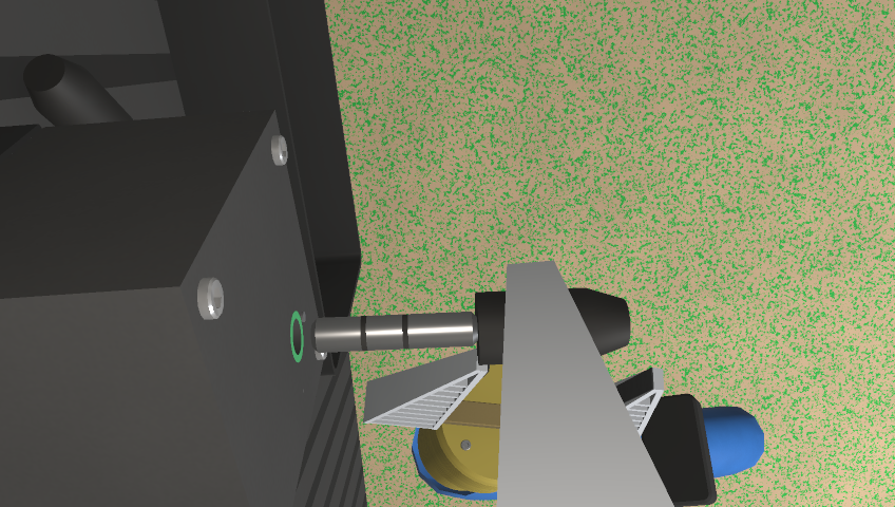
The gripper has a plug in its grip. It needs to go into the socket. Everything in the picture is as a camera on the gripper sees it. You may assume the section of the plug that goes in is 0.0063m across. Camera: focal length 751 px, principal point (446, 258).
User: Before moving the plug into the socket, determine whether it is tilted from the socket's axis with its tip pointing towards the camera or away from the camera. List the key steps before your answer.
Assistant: If it were straight, the plug would be seen about 77° from end-on
It's seen about 80° from end-on
Its rear end leans 80 - 77 = 3° away from the camera, so its tip points towards the camera
So: Towards
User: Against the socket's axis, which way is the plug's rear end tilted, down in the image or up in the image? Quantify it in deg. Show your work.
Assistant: Tip at (312, 335)
50 mm back along its center line: (586, 323)
If it were straight, that would be at (587, 317)
The difference has a component of 6.5 px down in the image
At about 5.54 px/mm, that's 6.5 / 5.54 = 1.2 mm
Its rear end leans asin(1.2 / 50) = 1° that way, so its tip points up in the image
So: 1° down
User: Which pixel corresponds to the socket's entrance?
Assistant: (296, 336)
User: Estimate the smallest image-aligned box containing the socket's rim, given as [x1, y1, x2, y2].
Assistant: [292, 318, 301, 354]
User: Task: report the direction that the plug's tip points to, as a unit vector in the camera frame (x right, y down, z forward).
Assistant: [-1.00, 0.04, -0.01]
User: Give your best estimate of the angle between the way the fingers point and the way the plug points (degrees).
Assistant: 92
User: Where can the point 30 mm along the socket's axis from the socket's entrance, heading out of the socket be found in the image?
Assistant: (460, 325)
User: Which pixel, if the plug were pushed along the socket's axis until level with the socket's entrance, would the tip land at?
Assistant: (296, 336)
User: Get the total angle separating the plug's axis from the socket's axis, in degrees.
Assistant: 3
